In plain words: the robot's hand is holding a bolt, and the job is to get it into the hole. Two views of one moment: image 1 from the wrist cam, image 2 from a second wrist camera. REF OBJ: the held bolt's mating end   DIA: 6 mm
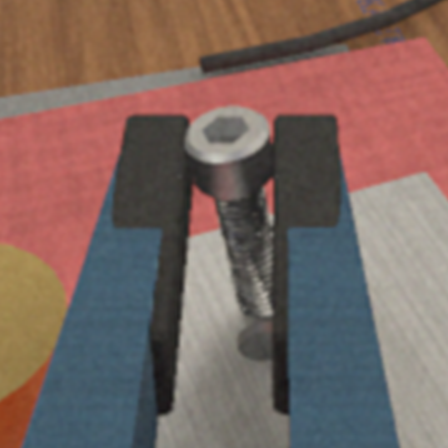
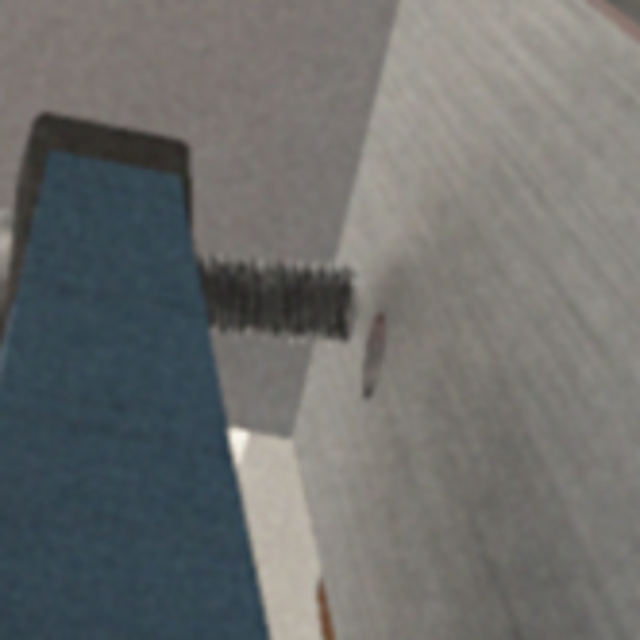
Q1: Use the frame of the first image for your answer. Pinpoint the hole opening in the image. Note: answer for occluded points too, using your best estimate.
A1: (263, 341)

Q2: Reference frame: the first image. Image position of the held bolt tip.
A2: (261, 300)

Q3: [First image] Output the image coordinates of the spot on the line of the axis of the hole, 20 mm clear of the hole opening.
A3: (252, 206)

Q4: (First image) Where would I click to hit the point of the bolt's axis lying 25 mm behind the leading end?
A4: (227, 138)

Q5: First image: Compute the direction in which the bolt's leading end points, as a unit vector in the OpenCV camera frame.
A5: [0.13, 0.83, 0.55]

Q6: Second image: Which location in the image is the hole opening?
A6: (373, 356)

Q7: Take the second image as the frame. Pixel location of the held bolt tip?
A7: (350, 305)

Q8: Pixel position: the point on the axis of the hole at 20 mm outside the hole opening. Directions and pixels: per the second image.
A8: (92, 303)

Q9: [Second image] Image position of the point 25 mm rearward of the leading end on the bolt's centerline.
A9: (3, 274)

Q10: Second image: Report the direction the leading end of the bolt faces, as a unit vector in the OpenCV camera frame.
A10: [0.99, 0.10, 0.08]

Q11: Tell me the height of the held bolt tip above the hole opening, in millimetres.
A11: 1.4 mm

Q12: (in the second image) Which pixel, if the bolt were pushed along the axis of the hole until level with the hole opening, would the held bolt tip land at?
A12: (369, 309)

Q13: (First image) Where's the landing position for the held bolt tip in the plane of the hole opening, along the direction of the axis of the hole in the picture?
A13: (262, 309)

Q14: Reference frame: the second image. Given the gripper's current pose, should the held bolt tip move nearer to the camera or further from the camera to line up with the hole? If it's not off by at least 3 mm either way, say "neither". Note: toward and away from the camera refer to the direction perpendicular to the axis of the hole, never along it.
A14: nearer

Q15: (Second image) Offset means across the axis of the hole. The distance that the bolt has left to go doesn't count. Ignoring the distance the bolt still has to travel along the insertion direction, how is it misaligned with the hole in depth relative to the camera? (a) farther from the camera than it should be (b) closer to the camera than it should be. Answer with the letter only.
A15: a

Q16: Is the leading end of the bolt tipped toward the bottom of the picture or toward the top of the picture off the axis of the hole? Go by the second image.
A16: up

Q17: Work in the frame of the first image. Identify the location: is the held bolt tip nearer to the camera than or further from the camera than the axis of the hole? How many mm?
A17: further, 5.1 mm

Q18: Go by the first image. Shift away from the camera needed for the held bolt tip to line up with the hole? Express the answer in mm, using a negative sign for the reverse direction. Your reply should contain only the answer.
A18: -5.1
